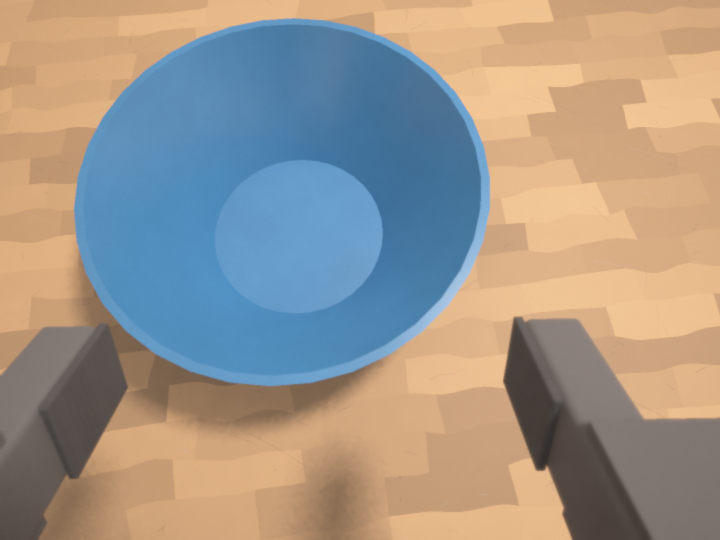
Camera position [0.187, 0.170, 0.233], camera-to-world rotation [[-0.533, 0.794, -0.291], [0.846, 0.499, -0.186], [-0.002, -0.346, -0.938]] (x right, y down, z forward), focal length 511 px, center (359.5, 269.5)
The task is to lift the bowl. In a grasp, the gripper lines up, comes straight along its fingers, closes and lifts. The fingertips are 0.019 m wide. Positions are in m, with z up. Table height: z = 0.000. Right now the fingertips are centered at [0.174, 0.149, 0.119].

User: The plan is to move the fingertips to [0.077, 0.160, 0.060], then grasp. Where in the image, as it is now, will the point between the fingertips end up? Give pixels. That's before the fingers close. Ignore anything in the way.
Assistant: [492, 183]

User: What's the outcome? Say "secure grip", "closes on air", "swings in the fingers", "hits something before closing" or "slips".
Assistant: swings in the fingers

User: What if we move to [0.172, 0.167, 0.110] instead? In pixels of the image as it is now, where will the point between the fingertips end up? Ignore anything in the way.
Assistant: [382, 391]

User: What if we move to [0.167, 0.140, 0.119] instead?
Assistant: [295, 304]

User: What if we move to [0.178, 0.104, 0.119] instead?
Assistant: [147, 265]
